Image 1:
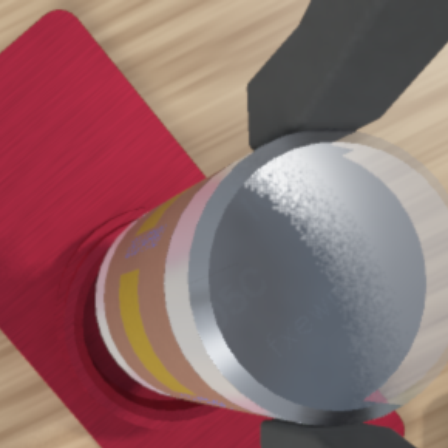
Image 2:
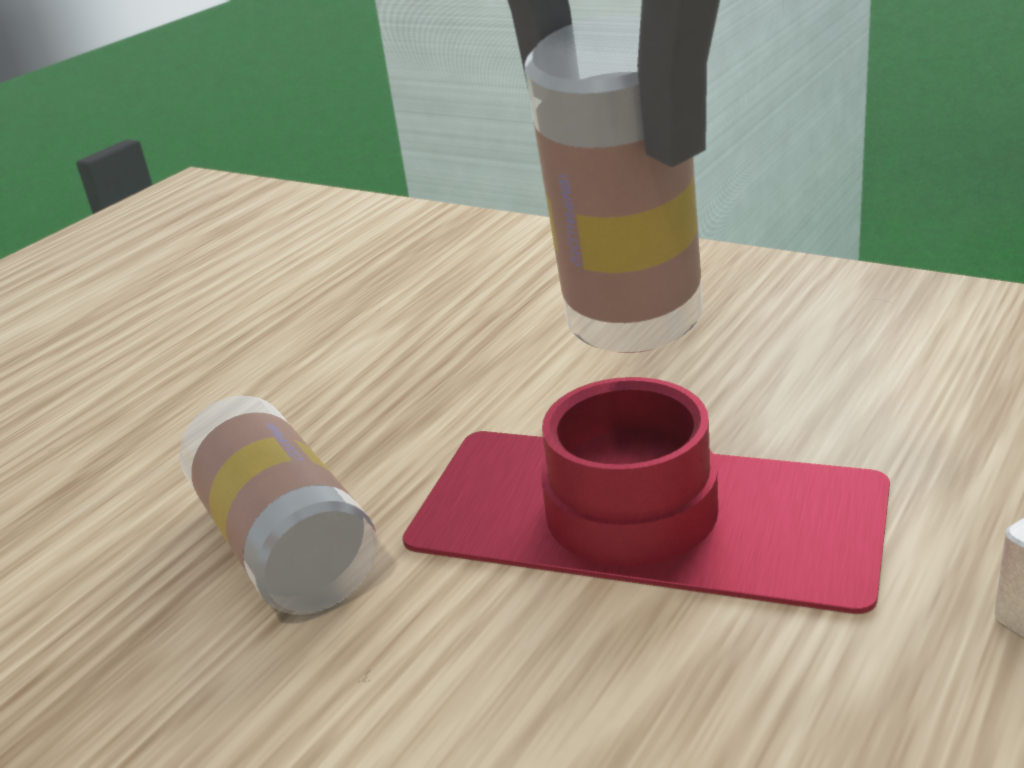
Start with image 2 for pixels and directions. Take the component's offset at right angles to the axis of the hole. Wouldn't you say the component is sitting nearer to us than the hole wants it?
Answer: Yes

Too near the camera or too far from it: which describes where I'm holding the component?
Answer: Too near the camera.

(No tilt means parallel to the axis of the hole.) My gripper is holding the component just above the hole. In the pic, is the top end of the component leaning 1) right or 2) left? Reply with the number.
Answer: 2

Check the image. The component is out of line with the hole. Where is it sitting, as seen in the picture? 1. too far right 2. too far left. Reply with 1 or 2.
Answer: 1

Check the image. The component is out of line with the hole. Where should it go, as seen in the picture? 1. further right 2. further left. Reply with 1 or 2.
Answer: 2

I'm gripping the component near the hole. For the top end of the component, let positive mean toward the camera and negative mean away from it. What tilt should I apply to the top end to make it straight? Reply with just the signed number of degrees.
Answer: -9

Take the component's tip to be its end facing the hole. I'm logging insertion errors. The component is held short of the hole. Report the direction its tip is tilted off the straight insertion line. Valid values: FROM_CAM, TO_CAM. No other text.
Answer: FROM_CAM

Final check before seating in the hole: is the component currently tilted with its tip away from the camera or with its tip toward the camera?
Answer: It is tilted with its tip 9° away from the camera.
